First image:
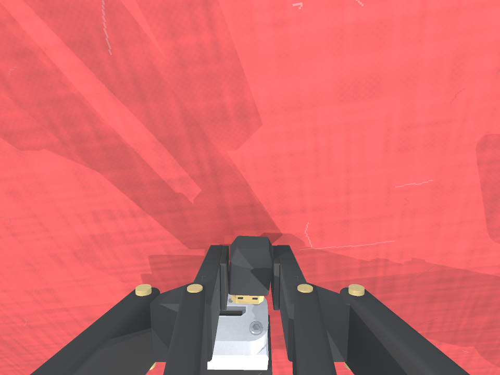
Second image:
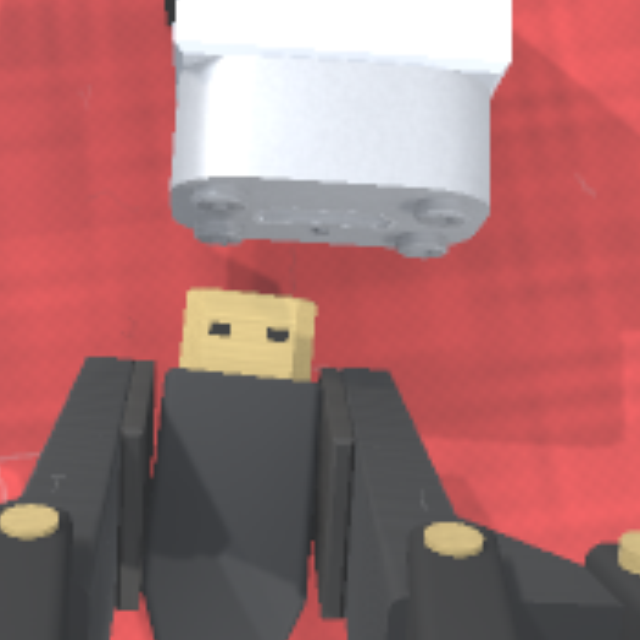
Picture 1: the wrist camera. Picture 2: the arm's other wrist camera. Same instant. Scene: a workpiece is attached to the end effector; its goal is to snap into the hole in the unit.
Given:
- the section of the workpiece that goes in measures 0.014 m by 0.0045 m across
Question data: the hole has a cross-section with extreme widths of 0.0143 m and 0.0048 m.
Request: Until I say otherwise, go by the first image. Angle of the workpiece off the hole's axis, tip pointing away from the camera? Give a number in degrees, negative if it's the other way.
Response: -1
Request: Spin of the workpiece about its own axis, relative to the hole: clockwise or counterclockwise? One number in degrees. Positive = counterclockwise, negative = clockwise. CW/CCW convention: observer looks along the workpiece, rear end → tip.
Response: 0
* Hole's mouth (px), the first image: [230, 311]
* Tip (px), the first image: [247, 299]
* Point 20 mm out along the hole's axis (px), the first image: [229, 284]
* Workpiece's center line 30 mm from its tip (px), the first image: [251, 254]
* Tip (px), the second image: [252, 296]
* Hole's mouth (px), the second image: [325, 218]
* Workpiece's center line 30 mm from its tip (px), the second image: [223, 586]
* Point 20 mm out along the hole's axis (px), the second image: [317, 401]
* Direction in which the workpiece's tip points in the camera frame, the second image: [0.10, -0.95, 0.30]
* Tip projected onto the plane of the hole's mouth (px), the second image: [256, 213]
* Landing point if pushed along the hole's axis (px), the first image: [246, 311]
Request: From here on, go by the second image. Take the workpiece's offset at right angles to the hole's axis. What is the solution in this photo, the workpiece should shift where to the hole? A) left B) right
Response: B
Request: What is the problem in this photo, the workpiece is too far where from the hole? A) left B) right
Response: A
